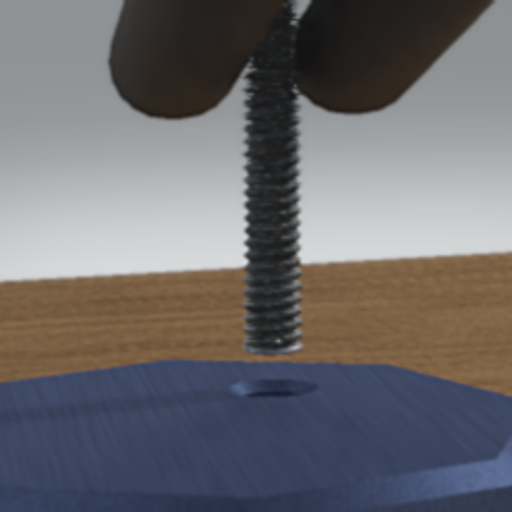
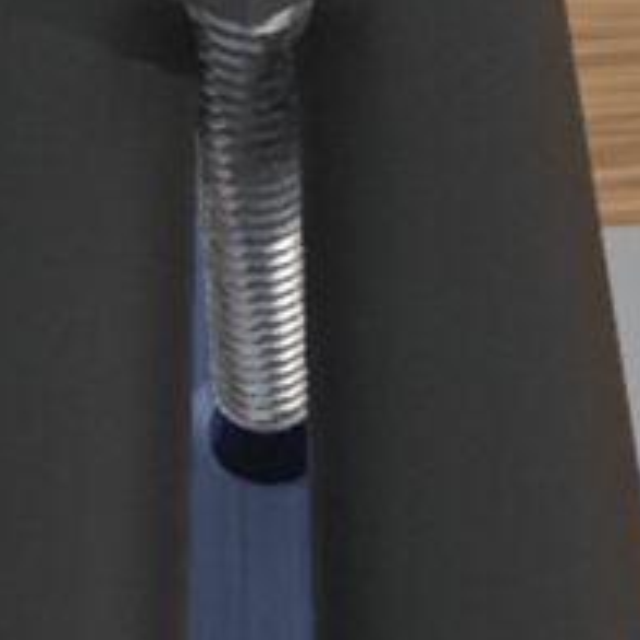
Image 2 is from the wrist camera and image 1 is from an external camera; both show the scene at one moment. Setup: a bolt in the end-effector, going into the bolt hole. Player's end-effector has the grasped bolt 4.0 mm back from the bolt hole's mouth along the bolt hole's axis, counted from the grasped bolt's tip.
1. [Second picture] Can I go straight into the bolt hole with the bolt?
Yes. It's lined up and straight, so guide it straight in.
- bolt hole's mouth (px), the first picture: [272, 388]
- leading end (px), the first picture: [272, 349]
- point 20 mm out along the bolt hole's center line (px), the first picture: [271, 188]
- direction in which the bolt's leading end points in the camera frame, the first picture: [0.06, 0.96, 0.29]
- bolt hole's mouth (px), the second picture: [268, 421]
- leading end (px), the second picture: [266, 387]
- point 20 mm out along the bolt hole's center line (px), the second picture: [259, 205]
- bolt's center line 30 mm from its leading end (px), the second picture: [250, 36]
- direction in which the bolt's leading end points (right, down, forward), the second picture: [0.03, 0.67, 0.74]
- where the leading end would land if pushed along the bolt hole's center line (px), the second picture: [268, 427]
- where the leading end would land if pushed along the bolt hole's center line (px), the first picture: [272, 388]
